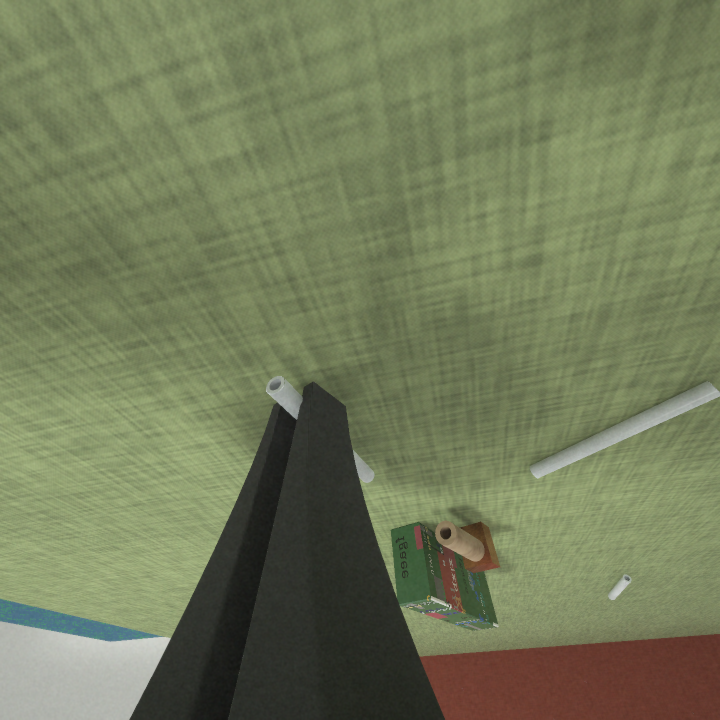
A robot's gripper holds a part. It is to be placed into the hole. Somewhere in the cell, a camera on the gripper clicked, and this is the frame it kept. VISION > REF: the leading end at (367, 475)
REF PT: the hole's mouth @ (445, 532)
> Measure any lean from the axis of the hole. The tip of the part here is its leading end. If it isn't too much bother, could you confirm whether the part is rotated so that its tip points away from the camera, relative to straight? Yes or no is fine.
Yes

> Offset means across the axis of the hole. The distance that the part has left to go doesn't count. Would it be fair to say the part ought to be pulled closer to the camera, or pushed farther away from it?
pulled

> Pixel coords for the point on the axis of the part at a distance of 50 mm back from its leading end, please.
(318, 427)

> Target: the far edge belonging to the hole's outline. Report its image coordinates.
(440, 529)

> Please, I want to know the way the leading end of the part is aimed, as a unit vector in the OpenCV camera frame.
[0.37, 0.59, 0.72]

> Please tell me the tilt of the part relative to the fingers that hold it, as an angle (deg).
84°

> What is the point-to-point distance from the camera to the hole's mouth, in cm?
22.5 cm

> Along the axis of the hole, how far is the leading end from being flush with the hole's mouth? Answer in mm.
73 mm

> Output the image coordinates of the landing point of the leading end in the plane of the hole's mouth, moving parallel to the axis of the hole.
(442, 521)
